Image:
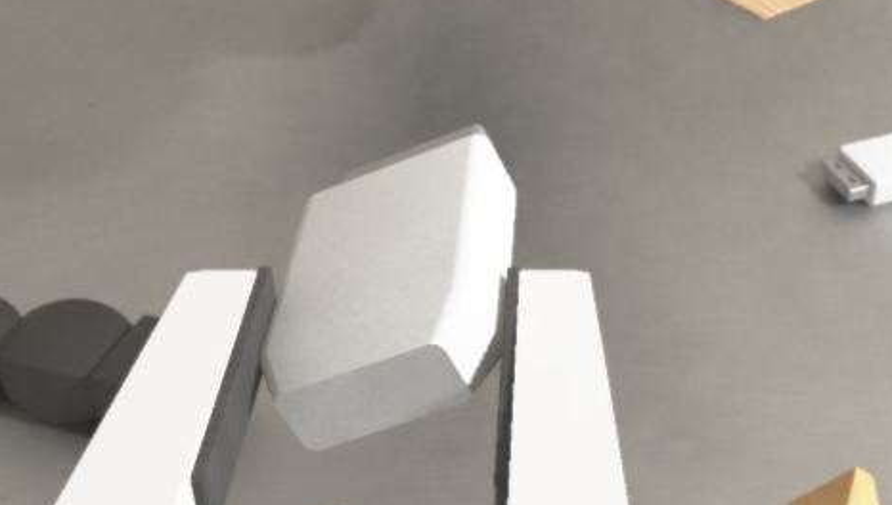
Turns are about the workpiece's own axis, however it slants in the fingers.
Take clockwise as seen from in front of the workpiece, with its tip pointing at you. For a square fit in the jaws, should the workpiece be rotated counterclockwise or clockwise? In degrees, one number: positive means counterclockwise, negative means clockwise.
23
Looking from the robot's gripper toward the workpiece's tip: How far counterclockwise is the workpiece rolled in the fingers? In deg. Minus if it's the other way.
23
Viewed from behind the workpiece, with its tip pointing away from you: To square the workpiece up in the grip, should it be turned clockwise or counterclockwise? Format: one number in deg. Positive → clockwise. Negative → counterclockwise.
23
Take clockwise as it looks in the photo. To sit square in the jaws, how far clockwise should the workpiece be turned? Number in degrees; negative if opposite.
23
